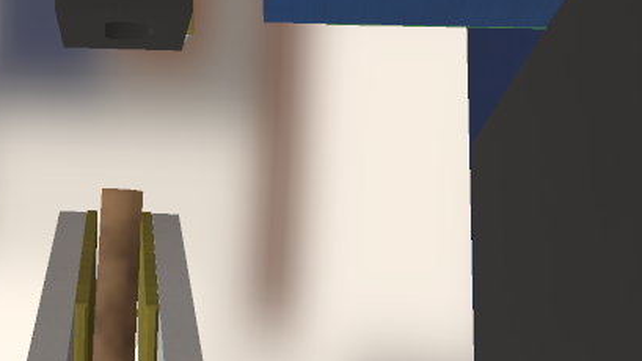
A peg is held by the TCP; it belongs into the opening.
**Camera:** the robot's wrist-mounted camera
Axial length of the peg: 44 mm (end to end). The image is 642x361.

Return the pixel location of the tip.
(117, 190)

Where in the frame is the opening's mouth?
(123, 31)

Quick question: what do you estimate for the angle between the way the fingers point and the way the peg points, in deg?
66.9 degrees

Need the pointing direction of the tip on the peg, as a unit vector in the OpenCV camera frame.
[0.05, -0.99, 0.10]

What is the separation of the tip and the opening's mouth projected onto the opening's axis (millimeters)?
27 mm

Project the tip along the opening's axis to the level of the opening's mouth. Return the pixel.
(121, 38)

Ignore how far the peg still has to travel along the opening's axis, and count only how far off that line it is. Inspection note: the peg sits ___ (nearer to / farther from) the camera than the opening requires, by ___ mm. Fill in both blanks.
Farther from, 4 mm

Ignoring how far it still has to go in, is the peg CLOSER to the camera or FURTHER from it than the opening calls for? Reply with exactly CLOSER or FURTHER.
FURTHER

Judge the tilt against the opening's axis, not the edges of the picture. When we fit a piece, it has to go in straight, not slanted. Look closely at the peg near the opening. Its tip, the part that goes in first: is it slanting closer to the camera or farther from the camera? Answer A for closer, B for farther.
A

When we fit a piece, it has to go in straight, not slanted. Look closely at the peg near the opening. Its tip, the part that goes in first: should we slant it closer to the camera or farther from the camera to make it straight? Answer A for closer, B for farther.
B

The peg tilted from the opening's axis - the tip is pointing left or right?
right

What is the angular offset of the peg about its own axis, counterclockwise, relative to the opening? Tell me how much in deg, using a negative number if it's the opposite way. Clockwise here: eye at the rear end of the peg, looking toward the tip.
0.0
